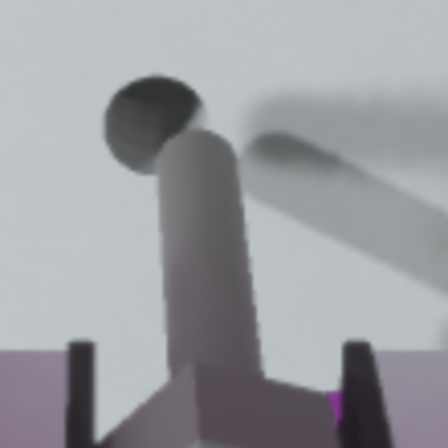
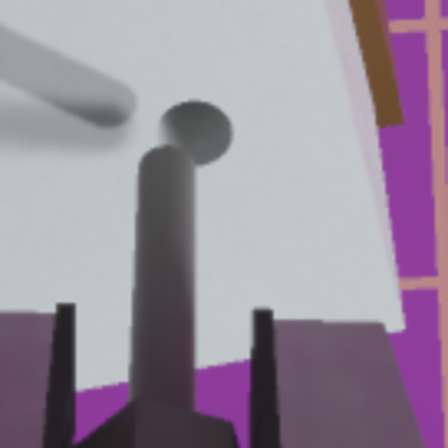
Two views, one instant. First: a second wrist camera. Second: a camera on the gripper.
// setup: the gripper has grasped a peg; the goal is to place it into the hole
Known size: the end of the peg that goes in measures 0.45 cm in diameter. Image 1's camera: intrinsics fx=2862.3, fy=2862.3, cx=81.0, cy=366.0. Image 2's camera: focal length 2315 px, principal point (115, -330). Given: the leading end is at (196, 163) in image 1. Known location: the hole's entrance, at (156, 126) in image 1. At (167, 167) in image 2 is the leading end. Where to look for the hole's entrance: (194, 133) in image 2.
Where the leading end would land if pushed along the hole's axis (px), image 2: (167, 130)
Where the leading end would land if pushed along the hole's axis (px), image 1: (194, 130)
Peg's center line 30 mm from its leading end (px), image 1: (220, 418)

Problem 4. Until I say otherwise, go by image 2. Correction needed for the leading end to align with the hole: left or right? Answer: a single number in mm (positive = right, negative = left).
2.2
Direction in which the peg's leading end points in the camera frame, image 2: [0.03, -0.34, 0.94]
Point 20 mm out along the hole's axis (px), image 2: (196, 289)

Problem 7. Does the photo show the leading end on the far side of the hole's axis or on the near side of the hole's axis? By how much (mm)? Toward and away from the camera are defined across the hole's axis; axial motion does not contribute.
Near side, 0.3 mm
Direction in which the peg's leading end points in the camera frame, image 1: [0.00, -0.46, 0.89]
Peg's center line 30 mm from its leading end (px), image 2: (161, 417)
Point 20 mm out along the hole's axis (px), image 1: (163, 265)

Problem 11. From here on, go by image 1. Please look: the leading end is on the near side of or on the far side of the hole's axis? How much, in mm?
Far side, 0.4 mm

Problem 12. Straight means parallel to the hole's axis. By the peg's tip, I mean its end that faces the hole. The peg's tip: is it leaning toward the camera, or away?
toward

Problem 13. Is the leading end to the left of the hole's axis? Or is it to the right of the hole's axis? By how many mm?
Right, 2.1 mm

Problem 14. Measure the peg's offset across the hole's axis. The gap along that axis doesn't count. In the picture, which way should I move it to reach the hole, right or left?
left
